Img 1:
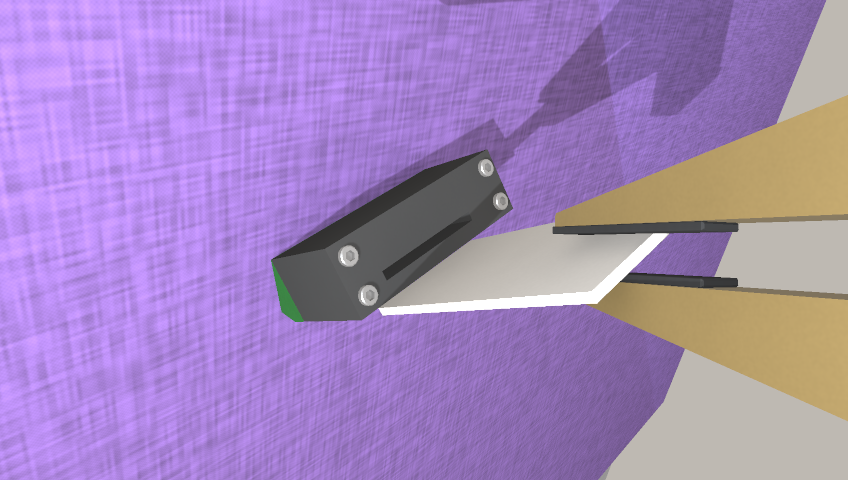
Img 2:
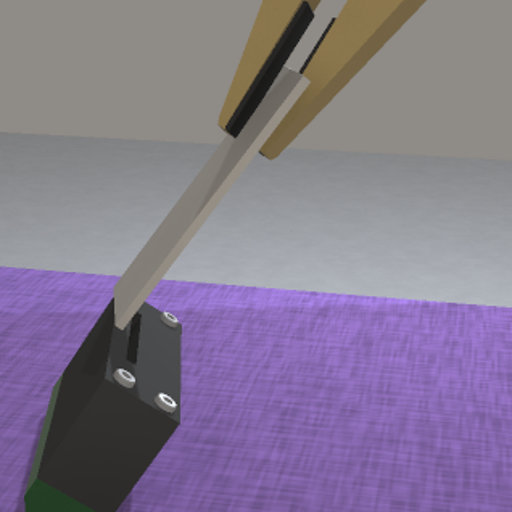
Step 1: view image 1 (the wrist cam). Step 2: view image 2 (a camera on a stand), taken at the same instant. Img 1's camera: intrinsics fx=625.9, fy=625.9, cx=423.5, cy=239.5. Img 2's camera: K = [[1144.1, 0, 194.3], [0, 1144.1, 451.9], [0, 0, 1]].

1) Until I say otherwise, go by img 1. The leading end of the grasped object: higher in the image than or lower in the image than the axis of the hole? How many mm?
Lower, 10.4 mm
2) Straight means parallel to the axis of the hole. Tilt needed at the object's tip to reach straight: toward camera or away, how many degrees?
Toward, 6°
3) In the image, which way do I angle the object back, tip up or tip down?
Tip up
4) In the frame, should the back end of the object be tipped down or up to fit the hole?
down
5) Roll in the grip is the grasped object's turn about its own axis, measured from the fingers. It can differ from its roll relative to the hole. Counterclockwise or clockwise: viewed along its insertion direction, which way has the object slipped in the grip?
It has slipped counterclockwise in the grip.
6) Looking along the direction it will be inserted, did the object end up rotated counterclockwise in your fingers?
Yes
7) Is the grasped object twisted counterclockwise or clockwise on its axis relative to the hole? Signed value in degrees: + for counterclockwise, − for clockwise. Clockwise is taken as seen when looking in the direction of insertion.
1
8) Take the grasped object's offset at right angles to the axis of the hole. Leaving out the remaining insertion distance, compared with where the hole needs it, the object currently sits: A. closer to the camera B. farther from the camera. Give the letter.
A
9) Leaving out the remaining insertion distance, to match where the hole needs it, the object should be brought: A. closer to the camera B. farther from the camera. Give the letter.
B
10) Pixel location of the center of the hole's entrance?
(430, 244)
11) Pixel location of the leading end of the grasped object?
(428, 276)
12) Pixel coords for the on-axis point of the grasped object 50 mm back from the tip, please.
(530, 260)
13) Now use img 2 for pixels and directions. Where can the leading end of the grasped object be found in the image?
(117, 308)
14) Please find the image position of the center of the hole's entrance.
(134, 335)
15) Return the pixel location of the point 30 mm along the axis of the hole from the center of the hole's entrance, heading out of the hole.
(188, 257)
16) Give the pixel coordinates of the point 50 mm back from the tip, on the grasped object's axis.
(215, 177)
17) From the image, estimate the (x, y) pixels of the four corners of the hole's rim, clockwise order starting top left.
(132, 309), (141, 314), (136, 365), (126, 359)
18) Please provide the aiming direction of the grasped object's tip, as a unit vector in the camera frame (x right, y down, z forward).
[-0.61, 0.75, 0.27]
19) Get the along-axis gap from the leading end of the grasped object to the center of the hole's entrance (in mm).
2.1 mm
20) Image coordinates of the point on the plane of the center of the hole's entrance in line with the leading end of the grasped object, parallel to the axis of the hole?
(113, 313)
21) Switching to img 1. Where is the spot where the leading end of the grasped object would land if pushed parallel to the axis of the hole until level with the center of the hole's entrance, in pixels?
(424, 276)
